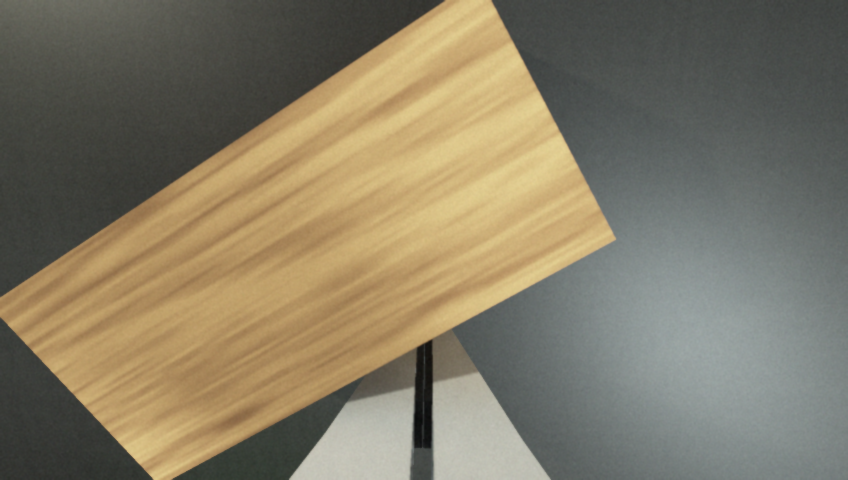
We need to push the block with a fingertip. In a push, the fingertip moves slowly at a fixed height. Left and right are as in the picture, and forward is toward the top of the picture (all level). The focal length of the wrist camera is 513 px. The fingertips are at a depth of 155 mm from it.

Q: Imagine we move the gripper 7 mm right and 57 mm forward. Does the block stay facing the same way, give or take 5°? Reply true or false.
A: false

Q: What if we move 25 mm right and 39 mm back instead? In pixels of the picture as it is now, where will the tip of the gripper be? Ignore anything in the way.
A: [502, 453]
